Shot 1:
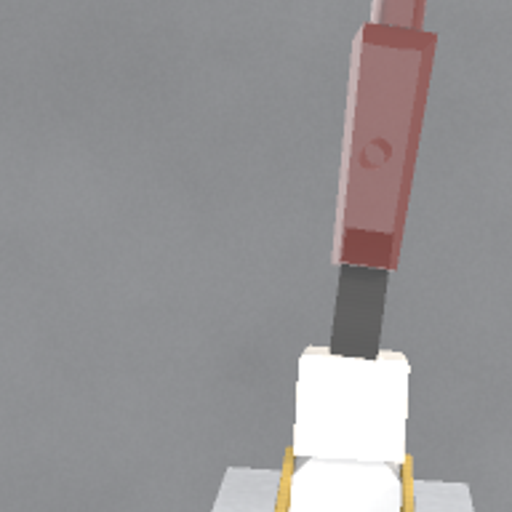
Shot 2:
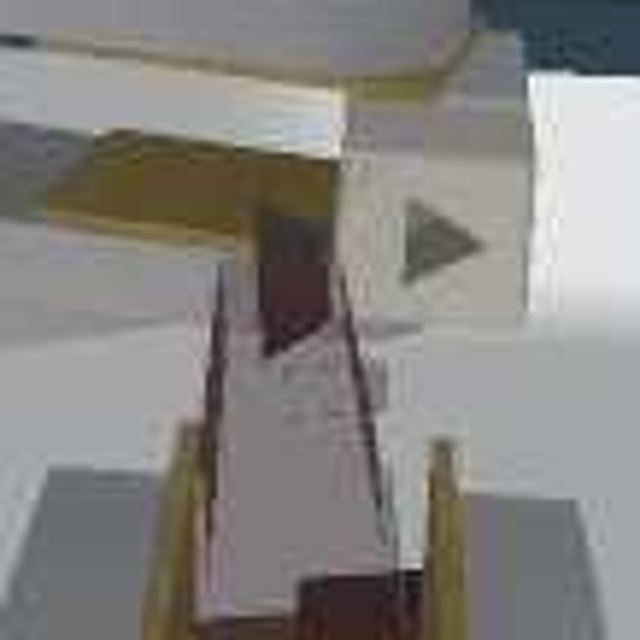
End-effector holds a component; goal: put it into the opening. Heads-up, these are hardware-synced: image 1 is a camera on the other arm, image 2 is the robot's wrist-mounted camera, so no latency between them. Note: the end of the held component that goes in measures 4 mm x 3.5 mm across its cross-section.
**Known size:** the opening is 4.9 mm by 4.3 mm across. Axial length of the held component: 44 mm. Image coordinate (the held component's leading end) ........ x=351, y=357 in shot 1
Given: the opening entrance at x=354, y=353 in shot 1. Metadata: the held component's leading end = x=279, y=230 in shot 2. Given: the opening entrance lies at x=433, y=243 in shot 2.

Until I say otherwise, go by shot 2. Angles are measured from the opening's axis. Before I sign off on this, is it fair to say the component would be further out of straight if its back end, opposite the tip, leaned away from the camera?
Yes

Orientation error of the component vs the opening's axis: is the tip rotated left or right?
Left

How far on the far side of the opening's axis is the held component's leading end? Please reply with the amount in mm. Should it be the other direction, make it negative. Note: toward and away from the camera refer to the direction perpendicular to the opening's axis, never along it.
-0.4

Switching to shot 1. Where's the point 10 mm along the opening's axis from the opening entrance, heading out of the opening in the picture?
x=361, y=239

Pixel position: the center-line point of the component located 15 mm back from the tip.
x=375, y=177

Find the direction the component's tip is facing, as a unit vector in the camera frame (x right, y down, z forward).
[-0.14, 0.99, -0.10]

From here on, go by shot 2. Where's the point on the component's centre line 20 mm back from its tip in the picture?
x=288, y=423

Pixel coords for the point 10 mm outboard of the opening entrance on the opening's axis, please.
x=435, y=319

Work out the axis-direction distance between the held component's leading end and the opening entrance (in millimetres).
0.3

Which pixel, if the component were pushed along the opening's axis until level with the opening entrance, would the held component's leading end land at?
x=279, y=228

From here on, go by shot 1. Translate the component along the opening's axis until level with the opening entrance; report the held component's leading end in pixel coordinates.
x=351, y=360
